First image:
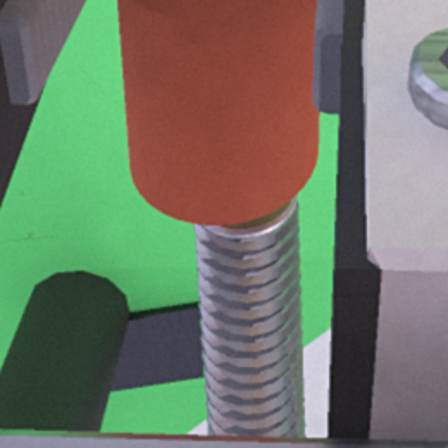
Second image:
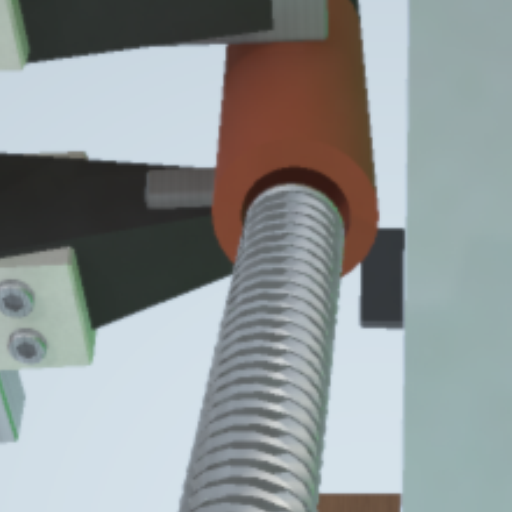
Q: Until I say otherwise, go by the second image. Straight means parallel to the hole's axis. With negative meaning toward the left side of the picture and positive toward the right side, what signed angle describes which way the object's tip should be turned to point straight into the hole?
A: -5°
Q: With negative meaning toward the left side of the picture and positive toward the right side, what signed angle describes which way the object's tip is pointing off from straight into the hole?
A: +5°
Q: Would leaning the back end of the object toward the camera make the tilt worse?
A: Yes
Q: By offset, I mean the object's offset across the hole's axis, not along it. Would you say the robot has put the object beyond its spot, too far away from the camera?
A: No
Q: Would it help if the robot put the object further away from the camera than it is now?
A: Yes
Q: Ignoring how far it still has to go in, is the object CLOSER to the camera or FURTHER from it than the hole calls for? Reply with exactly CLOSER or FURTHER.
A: CLOSER
